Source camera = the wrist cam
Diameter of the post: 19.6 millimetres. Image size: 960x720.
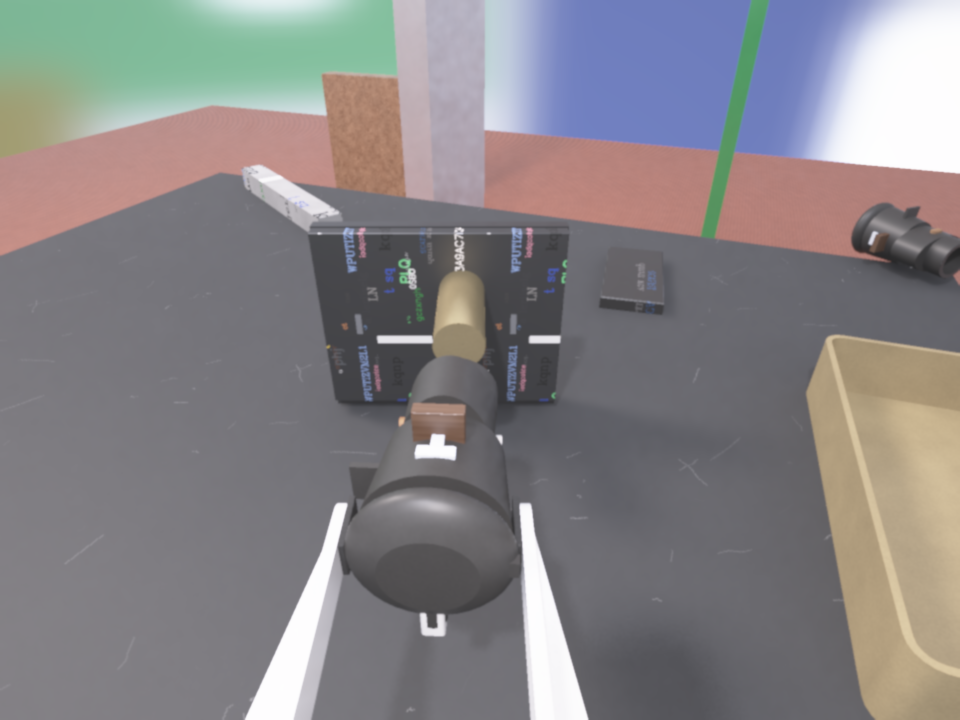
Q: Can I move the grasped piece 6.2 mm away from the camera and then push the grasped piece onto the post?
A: No. Tilt the grasped piece's rear end 3° right, pivoting on its leading end. Then make that move, and slide it straight on.
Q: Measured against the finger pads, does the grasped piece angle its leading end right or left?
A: right
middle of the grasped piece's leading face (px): [456, 391]
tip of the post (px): [458, 346]
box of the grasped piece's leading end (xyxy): [415, 356, 497, 423]
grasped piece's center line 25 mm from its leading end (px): [448, 445]
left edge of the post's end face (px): [432, 344]
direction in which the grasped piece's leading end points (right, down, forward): [0.06, -0.55, 0.84]
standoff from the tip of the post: 36.6 mm
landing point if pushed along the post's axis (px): [459, 331]
